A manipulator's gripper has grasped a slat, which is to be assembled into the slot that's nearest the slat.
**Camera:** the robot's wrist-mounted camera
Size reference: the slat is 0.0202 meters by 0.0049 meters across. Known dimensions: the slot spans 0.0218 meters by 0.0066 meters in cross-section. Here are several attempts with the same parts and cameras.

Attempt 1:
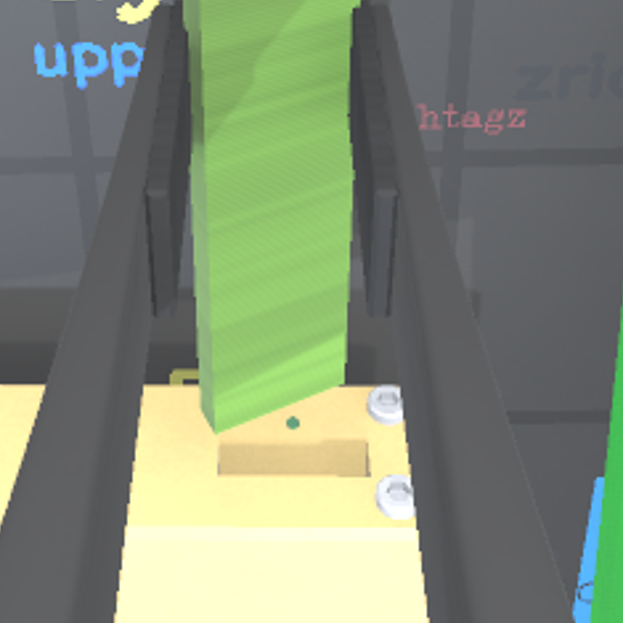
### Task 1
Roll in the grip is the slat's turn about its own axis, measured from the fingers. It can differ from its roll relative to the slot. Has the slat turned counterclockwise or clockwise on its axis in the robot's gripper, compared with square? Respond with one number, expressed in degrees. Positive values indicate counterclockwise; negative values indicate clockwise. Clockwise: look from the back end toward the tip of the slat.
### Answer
27
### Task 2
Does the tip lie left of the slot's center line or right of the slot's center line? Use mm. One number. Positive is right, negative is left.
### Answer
-3.0
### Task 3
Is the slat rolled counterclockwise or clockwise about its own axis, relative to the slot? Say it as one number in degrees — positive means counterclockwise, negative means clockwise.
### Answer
27
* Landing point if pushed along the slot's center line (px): (272, 452)

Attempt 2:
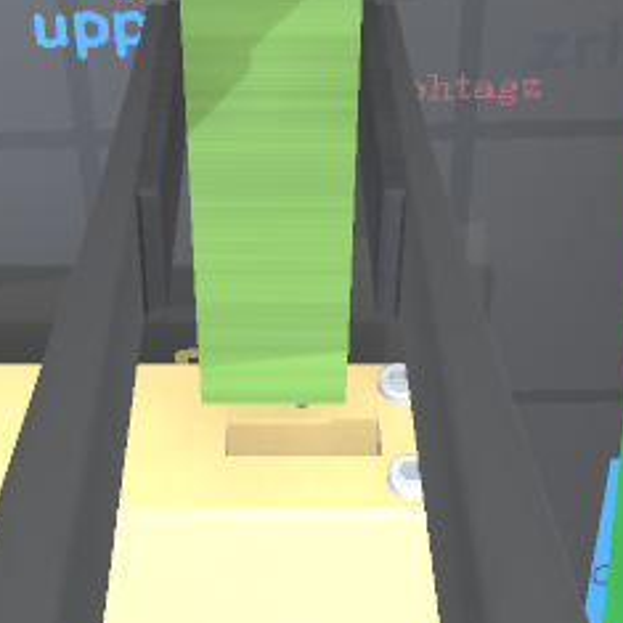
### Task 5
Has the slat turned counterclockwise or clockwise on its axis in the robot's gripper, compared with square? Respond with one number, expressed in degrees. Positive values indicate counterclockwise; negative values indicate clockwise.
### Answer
0
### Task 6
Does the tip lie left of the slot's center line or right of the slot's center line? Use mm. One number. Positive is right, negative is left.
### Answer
-4.2
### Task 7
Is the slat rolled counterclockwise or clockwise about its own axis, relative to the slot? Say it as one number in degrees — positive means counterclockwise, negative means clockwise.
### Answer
0
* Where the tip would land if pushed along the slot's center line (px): (273, 416)

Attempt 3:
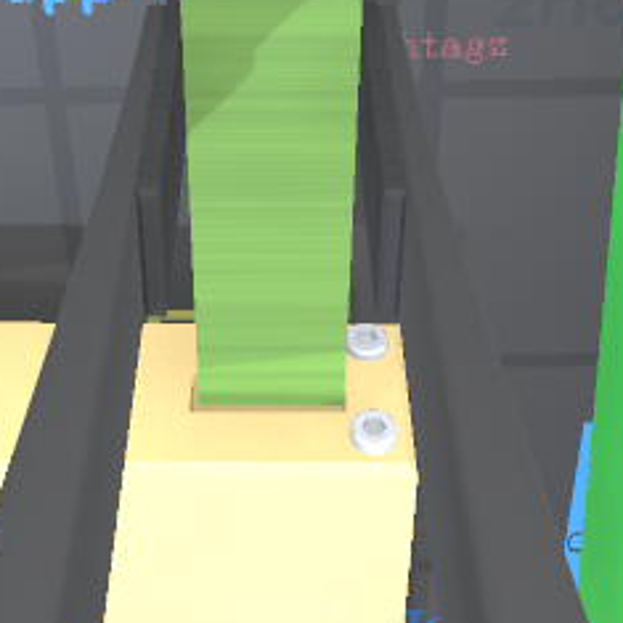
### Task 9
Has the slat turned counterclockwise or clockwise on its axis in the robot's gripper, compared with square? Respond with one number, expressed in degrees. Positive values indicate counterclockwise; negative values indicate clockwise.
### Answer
-1
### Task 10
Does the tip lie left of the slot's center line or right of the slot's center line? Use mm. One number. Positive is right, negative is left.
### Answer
0.5
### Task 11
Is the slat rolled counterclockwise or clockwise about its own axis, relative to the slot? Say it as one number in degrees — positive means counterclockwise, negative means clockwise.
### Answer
0
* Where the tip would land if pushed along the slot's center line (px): (271, 393)

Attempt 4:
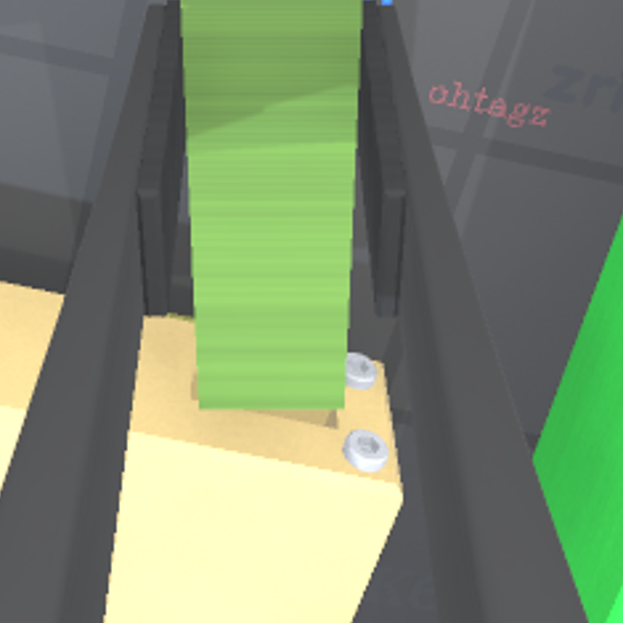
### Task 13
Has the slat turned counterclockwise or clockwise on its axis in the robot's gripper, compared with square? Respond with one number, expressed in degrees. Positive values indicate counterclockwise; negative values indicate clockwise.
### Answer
0
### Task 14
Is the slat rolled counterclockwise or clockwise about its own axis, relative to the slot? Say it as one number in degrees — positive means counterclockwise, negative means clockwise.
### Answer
0
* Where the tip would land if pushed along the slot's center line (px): (264, 416)

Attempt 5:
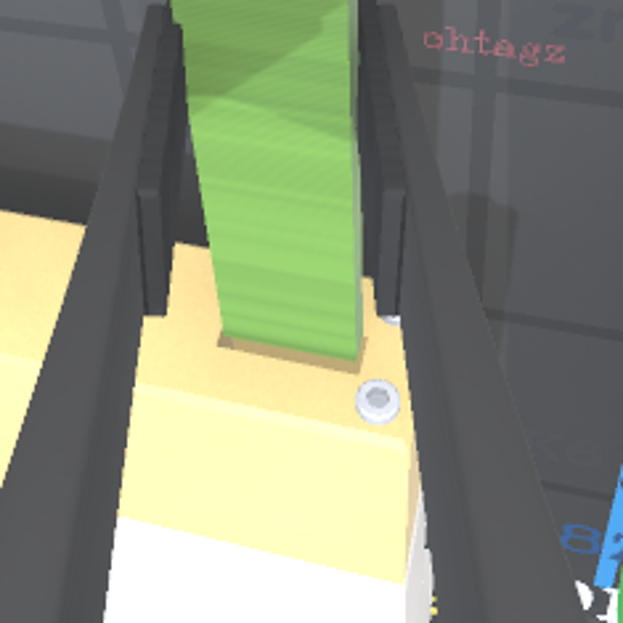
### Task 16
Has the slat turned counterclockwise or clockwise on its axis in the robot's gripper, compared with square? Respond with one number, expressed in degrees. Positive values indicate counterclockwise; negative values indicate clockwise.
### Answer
-15
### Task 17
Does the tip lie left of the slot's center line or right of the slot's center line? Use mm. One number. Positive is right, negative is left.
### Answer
0.3
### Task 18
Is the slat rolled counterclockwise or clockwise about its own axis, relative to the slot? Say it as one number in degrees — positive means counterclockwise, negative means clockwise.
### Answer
0
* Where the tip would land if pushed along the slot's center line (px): (293, 338)

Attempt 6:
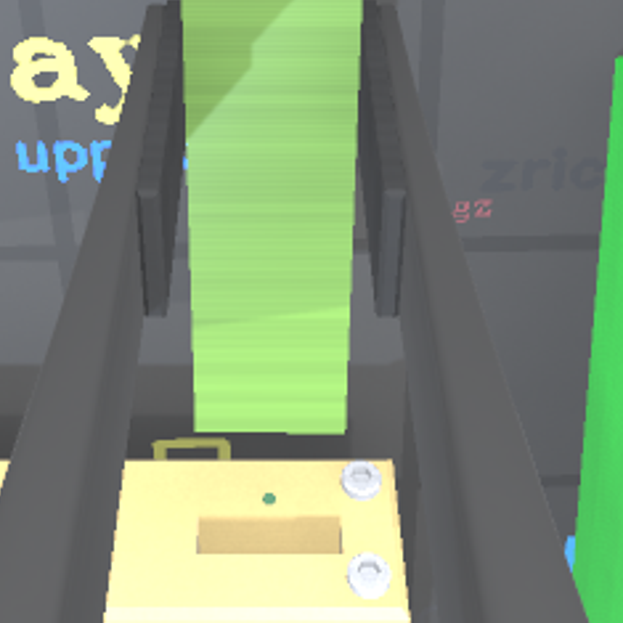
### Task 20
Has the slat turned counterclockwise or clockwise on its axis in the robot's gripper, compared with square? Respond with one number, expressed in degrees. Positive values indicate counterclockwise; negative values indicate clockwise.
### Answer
0
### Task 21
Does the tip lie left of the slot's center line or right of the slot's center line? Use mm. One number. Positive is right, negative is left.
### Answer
0.2
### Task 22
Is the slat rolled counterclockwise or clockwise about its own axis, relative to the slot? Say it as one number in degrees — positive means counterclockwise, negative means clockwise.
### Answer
0
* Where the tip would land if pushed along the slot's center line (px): (270, 549)
